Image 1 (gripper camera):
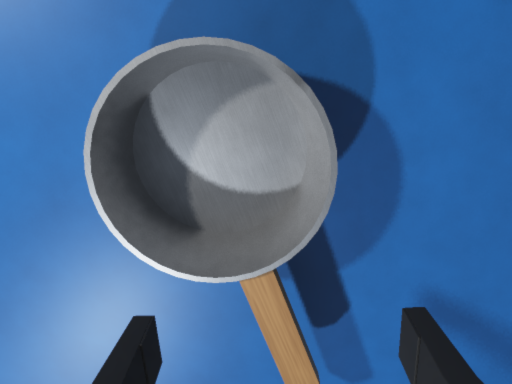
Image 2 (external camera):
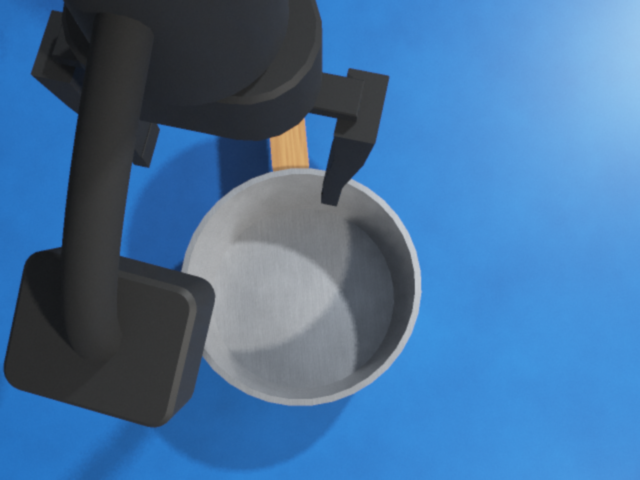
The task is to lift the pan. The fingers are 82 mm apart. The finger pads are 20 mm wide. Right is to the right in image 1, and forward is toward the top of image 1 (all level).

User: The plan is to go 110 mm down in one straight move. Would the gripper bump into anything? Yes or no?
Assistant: No
